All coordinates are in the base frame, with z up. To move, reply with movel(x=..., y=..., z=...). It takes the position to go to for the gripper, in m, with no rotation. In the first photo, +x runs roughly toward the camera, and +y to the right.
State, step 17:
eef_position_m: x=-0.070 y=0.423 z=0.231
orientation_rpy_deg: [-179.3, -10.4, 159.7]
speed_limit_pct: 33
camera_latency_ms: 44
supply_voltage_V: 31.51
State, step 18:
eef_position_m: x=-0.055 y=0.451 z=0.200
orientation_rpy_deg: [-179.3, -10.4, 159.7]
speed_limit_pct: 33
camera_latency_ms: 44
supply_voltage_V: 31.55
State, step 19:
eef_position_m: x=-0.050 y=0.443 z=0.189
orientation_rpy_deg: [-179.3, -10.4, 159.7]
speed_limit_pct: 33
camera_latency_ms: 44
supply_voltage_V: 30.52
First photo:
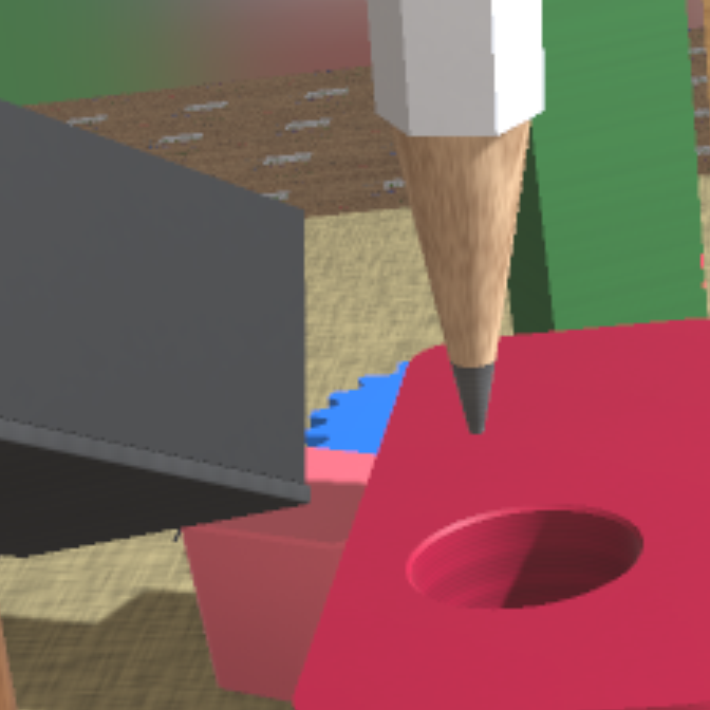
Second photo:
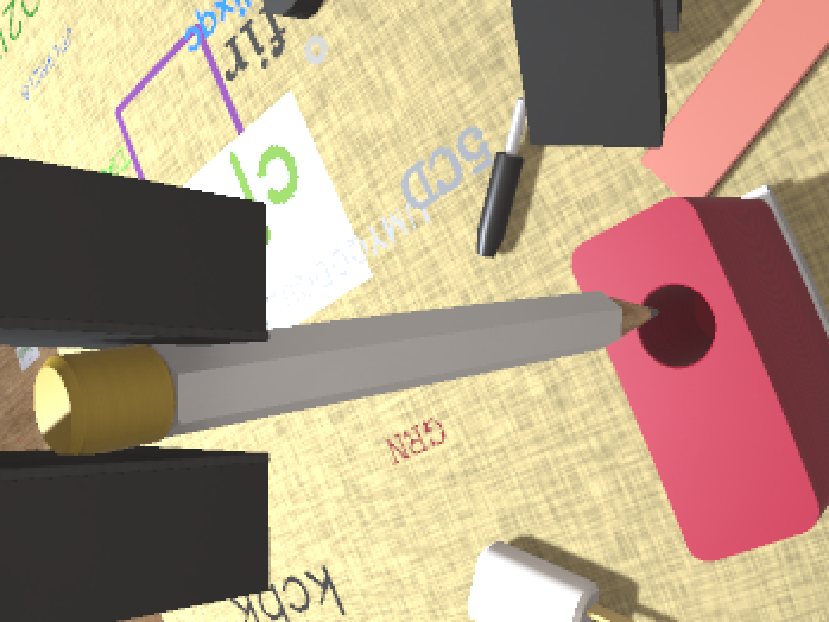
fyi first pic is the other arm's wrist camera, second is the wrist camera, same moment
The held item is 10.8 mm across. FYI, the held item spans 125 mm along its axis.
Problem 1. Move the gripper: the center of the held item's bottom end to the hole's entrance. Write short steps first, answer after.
Now at x=-0.050 y=0.443 z=0.189
Move by x=-0.004 y=0.002 z=-0.011
x: -0.050 - 0.004 = -0.054
y: 0.443 + 0.002 = 0.445
z: 0.189 - 0.011 = 0.178
=> movel(x=-0.054, y=0.445, z=0.178)
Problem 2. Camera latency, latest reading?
44 ms
